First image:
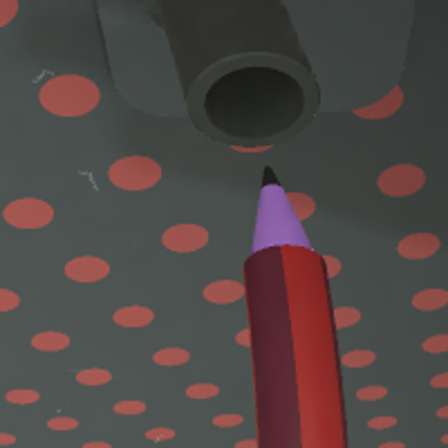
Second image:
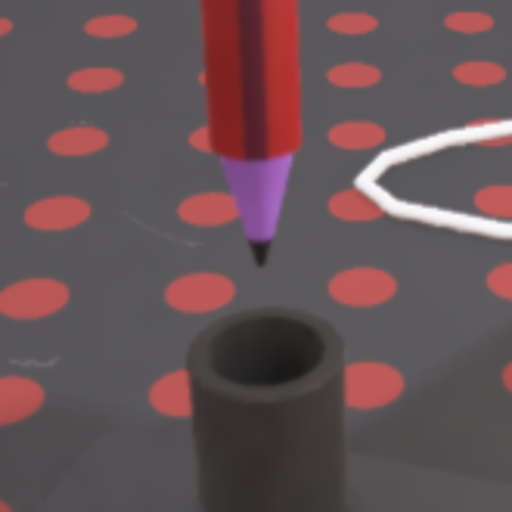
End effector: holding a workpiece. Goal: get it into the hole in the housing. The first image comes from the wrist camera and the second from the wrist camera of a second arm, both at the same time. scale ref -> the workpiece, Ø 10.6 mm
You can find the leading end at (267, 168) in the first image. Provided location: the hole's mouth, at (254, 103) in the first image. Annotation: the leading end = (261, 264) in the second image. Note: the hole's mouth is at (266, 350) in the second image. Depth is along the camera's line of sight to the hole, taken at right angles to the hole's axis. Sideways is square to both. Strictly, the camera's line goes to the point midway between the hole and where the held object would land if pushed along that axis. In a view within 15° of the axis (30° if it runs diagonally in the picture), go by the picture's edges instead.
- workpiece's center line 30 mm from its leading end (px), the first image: (296, 367)
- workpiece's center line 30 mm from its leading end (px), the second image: (250, 31)
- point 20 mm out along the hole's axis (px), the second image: (257, 213)
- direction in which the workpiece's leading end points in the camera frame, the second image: [-0.05, 0.89, 0.44]
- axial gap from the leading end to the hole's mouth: 1.22 cm
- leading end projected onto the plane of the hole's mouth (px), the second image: (266, 345)
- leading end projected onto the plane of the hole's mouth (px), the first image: (248, 106)

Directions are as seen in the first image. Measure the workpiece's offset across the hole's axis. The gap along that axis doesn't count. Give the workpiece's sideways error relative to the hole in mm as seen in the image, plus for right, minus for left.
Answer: -0.9 mm

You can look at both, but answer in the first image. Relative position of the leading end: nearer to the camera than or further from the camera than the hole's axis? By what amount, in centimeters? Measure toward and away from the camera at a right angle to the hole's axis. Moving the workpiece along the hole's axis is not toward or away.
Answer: further, 0.02 cm

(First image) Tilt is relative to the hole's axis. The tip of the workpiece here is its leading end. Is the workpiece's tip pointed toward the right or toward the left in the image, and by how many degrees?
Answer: Toward the right, 4°

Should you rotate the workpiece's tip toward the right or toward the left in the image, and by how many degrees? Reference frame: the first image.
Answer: Toward the left, 4°

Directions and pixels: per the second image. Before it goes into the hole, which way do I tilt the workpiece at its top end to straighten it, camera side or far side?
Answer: Camera side

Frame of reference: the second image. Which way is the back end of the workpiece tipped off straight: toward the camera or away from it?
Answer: The back end is tipped away from the camera.
